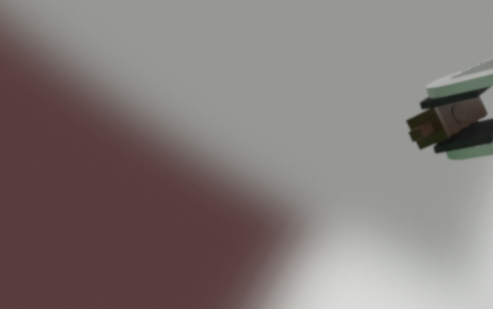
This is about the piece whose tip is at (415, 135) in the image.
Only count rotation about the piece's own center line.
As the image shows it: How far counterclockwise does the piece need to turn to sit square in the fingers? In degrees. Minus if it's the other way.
-12
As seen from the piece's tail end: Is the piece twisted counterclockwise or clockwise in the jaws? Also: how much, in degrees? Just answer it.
Clockwise, 12 degrees
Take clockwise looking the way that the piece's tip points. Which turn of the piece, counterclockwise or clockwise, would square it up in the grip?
Counterclockwise
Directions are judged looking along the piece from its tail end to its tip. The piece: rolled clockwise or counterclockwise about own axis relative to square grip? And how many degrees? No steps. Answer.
Clockwise, 12 degrees
